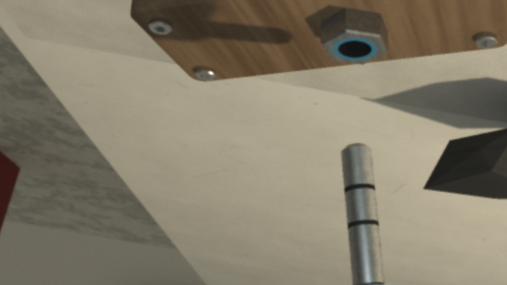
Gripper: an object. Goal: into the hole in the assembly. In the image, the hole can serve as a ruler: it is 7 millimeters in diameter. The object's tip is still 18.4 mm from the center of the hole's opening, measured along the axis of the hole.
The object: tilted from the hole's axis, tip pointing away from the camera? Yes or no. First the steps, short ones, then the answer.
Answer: Tip at (355, 146)
20 mm back along its center line: (364, 240)
If it were straight, that would be at (354, 239)
The difference has a component of 1.5 px away from the camera
At about 1.32 px/mm, that's 1.5 / 1.32 = 1.1 mm
Its back end leans asin(1.1 / 20) = 3° that way, so its tip points toward the camera
Answer: no
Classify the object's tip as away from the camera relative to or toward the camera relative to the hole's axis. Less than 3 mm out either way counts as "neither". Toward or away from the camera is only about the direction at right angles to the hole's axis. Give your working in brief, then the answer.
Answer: Tip at (355, 146), hole at (354, 49)
Gap along the axis ≈ 18.4 mm
Pushed straight in, it lands at (356, 68)
Its miss has a component of 19.1 px away from the camera
Scale that way ≈ 2.34 px/mm
Offset = 19.1 / 2.34 = 8.2 mm
Answer: away
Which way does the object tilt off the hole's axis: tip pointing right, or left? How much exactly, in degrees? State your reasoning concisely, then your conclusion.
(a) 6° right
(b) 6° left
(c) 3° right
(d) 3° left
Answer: Tip at (355, 146)
20 mm back along its center line: (364, 240)
If it were straight, that would be at (354, 239)
The difference has a component of 9.9 px right
At about 5.0 px/mm, that's 9.9 / 5.0 = 2.0 mm
Its back end leans asin(2.0 / 20) = 6° that way, so its tip points left
Answer: b
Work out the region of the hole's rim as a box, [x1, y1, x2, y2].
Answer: [338, 40, 371, 57]
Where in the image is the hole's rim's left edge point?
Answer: (337, 48)
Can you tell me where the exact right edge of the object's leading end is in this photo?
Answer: (366, 145)
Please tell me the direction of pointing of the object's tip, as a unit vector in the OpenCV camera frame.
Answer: [-0.10, -0.96, 0.27]
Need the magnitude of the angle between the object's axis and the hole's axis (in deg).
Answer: 7°
